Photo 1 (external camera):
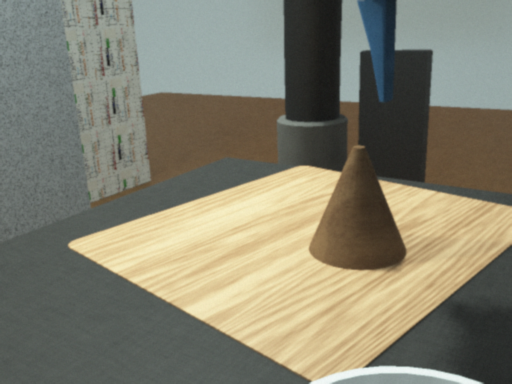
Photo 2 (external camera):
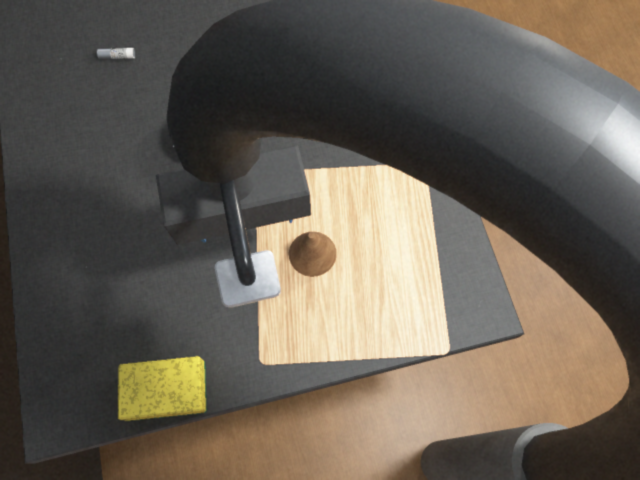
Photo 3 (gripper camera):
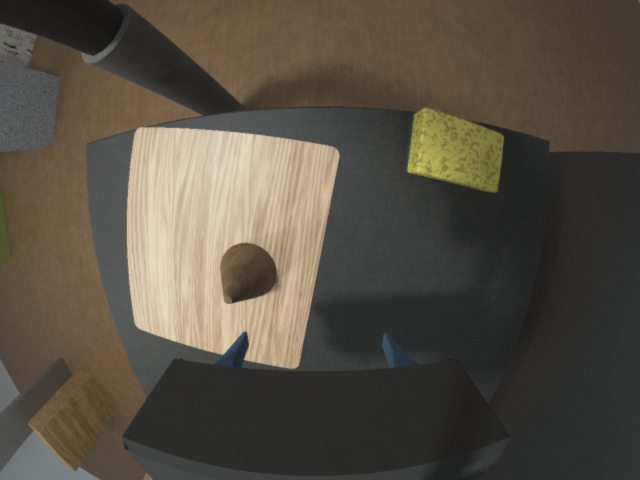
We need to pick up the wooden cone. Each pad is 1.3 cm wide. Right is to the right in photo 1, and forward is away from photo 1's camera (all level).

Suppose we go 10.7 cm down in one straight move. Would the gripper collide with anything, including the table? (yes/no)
yes
